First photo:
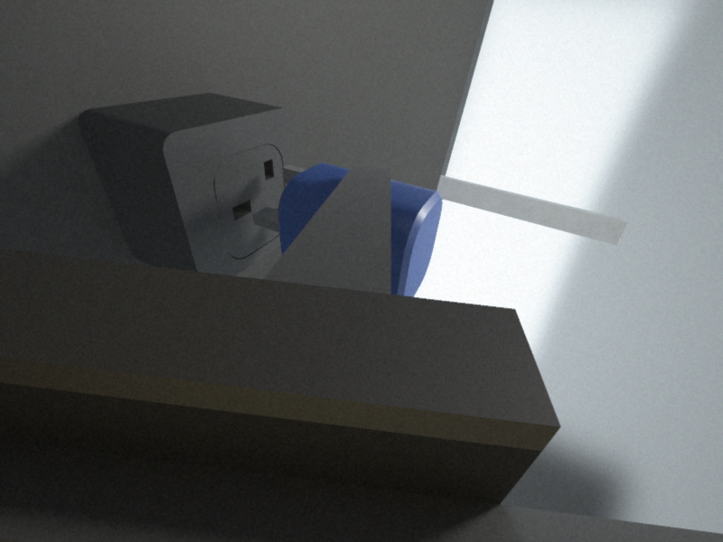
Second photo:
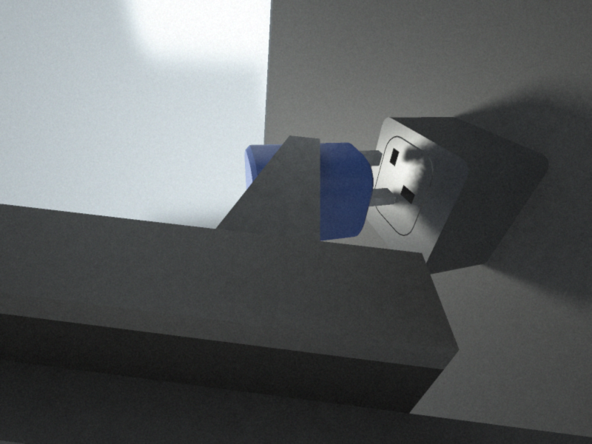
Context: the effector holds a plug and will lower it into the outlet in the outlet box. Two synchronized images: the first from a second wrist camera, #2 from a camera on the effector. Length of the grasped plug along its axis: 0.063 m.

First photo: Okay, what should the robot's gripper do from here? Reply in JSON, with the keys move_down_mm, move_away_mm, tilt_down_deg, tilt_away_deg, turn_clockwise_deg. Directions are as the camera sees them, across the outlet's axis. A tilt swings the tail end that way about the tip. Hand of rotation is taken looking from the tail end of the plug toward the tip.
{"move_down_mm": 0.3, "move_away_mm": -0.1, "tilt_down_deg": 1, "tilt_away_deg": -1, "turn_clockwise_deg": 0}
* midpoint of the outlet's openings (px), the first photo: (256, 203)
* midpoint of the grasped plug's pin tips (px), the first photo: (272, 207)
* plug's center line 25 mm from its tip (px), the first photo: (326, 224)
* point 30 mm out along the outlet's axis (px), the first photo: (318, 223)
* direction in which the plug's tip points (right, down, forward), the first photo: [-0.90, -0.31, 0.30]
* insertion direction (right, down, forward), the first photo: [-0.89, -0.32, 0.32]
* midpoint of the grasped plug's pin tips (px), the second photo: (383, 187)
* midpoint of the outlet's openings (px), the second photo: (398, 186)
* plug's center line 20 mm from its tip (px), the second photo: (344, 190)
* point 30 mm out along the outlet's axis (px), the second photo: (341, 191)
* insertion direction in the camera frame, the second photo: [0.95, -0.11, 0.27]
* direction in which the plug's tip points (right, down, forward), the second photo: [0.96, -0.10, 0.26]
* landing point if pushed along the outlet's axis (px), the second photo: (398, 186)
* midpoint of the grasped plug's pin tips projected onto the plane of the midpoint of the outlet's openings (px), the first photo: (256, 202)
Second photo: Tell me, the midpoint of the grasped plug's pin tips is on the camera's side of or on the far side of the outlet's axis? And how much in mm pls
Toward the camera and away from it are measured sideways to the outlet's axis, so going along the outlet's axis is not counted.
0.3 mm to the far side
